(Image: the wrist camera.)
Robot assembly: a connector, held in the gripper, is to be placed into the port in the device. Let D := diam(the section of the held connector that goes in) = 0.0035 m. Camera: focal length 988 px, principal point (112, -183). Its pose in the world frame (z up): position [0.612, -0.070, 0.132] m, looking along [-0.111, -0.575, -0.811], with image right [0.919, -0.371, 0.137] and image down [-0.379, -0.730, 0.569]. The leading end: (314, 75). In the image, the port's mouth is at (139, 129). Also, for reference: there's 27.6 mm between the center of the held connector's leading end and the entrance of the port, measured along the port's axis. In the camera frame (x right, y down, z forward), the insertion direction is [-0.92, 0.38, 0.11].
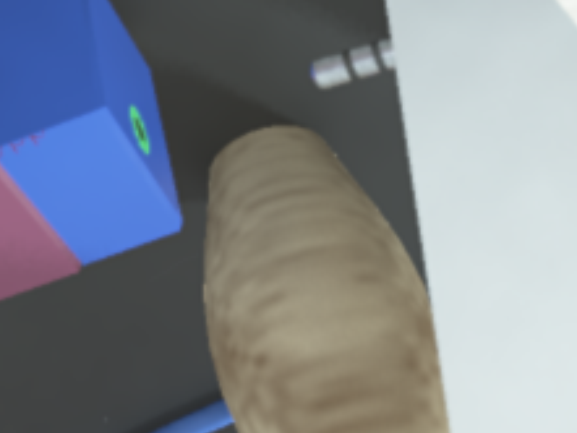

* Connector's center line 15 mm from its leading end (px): (436, 39)
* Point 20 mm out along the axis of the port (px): (265, 82)
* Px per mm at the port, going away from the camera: 1.3
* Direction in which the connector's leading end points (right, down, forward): [-0.88, 0.36, 0.30]
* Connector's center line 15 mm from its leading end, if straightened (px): (432, 31)
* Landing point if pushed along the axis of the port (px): (104, 153)

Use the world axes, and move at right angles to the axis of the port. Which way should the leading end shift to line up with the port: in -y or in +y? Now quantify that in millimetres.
-y, 19.9 mm

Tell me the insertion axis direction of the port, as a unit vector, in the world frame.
[-1.00, 0.00, 0.00]

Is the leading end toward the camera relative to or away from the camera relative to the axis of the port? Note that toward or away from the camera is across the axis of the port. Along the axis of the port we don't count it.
Toward

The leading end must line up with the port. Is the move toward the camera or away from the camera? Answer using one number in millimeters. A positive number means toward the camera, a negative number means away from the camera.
-26.1

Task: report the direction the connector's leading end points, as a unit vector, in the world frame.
[-0.98, -0.11, -0.16]

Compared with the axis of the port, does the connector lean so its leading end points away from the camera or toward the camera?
Away

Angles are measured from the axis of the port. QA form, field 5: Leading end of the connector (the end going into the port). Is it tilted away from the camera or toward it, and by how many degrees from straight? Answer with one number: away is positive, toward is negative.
10°

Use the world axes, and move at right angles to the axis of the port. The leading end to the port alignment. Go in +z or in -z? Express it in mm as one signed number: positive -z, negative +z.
+16.8

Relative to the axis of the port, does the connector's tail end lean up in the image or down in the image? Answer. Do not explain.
Down

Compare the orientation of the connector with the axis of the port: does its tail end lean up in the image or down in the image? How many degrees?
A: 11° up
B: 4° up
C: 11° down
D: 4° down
D
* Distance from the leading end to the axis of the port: 26.1 mm
